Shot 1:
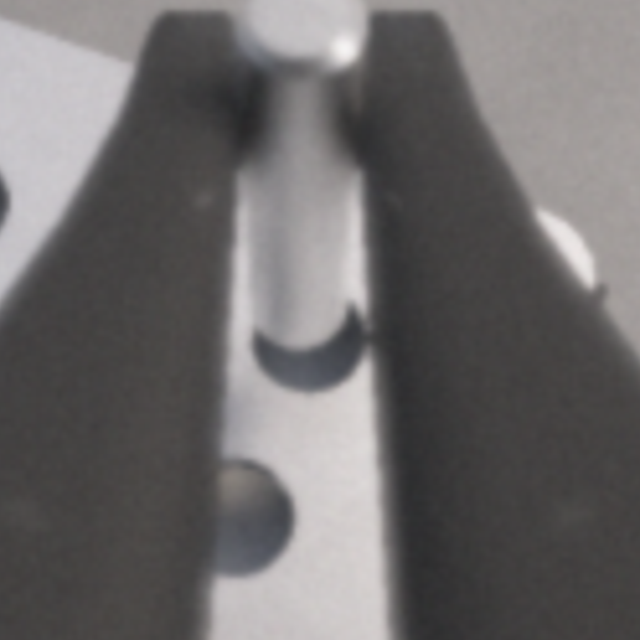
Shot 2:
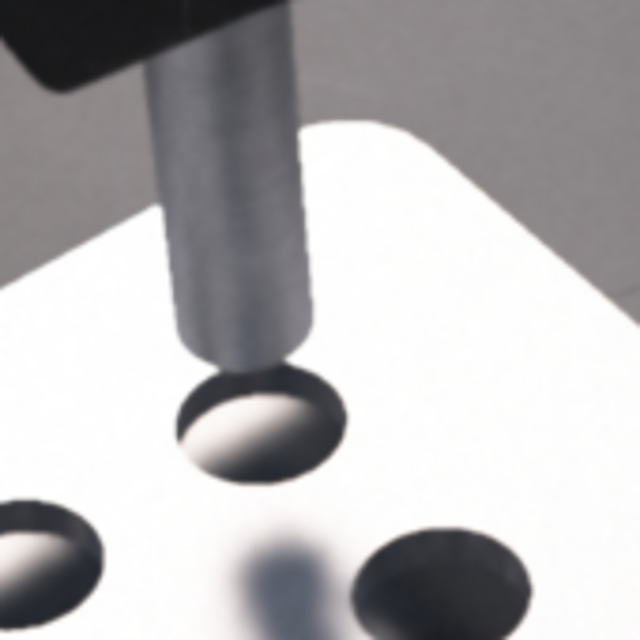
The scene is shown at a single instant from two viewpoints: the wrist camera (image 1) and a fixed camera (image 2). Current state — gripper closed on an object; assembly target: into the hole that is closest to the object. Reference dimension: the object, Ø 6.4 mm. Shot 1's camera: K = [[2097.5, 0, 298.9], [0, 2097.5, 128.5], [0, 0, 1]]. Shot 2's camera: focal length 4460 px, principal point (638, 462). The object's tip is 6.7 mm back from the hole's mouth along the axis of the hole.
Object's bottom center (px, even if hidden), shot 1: (298, 305)
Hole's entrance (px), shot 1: (309, 336)
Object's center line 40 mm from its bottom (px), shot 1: (300, 18)
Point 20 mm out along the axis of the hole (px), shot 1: (311, 225)
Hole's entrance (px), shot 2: (261, 422)
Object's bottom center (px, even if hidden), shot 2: (246, 332)
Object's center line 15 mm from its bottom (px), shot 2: (221, 83)
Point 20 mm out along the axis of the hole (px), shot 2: (229, 100)
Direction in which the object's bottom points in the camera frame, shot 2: [0.01, 0.68, 0.73]
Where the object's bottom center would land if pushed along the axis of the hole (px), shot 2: (256, 434)
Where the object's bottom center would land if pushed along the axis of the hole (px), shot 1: (298, 339)

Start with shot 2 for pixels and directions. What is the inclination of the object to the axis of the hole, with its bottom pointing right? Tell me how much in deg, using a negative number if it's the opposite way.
0

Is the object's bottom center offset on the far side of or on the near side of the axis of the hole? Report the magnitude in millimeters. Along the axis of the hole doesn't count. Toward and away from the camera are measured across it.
Near side, 1 mm

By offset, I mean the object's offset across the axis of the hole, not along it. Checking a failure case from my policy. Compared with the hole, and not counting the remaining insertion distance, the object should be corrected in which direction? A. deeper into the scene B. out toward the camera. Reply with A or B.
A

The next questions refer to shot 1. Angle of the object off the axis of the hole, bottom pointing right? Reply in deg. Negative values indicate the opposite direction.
0

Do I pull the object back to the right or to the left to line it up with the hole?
right

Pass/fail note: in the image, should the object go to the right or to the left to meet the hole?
To the right
